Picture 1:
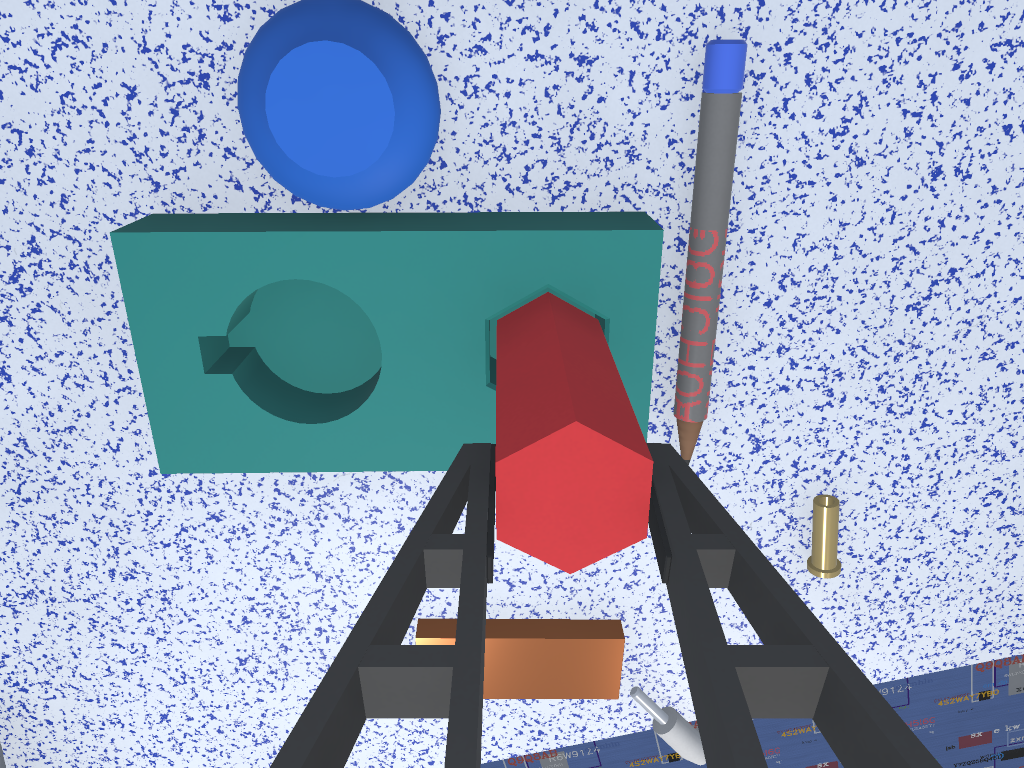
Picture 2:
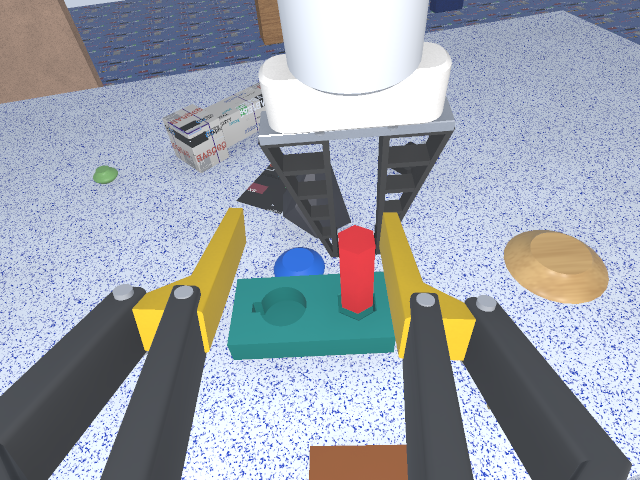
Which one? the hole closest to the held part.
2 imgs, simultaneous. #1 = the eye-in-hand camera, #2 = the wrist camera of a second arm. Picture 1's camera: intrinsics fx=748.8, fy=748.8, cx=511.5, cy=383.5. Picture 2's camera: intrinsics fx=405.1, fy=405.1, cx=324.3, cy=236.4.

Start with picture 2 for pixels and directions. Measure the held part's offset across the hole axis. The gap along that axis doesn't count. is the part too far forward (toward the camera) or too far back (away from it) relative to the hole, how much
too far back, 2 mm
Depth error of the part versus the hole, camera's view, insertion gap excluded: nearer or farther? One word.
farther
